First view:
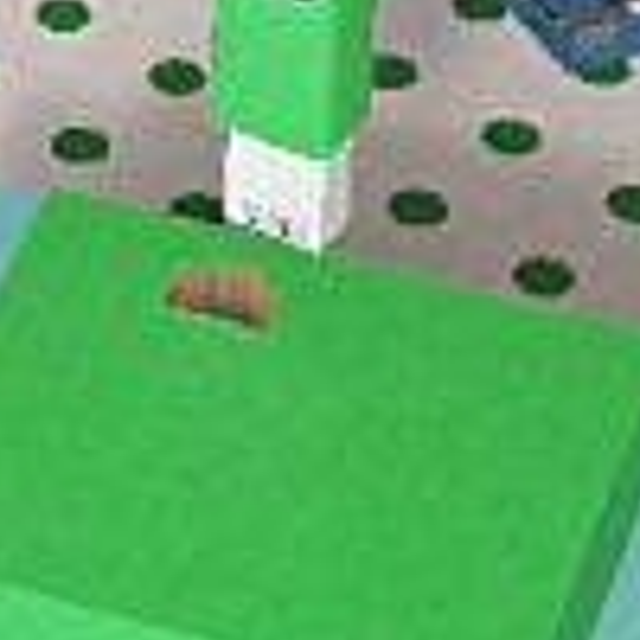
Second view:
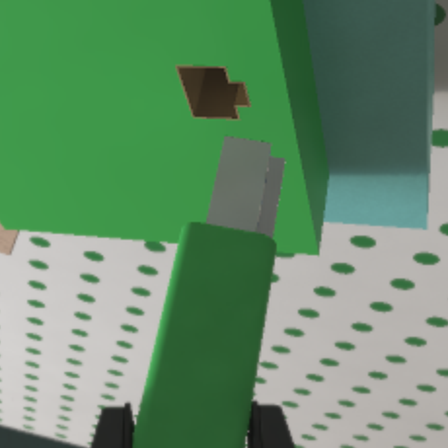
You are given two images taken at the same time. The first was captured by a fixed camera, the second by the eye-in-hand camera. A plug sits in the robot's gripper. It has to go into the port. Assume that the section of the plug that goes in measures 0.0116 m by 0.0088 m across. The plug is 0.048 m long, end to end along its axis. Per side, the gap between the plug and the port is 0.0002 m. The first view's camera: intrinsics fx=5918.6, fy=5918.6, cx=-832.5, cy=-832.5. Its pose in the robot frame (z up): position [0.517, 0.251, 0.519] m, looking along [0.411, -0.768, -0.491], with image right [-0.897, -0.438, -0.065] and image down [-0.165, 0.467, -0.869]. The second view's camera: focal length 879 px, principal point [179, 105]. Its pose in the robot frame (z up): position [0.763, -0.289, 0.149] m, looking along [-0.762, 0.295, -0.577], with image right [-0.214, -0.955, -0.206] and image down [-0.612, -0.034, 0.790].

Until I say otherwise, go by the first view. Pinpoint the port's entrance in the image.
[222, 297]
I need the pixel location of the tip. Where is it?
[286, 221]
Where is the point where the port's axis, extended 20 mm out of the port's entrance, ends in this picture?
[226, 158]
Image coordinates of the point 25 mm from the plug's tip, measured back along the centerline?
[293, 44]
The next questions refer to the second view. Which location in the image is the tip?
[246, 160]
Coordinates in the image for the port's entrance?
[208, 93]
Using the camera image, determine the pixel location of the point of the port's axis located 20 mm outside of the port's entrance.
[180, 209]
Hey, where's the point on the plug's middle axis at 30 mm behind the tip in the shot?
[207, 359]
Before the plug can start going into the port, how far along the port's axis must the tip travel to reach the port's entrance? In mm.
8.0 mm
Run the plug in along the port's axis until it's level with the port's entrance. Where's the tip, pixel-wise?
[255, 116]
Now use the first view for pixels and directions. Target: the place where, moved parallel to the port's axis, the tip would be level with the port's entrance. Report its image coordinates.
[284, 275]
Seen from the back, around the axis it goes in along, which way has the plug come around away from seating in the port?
Clockwise
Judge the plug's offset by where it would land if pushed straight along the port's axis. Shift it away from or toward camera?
Toward
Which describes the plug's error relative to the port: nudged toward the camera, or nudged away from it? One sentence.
It's nudged away from the camera.
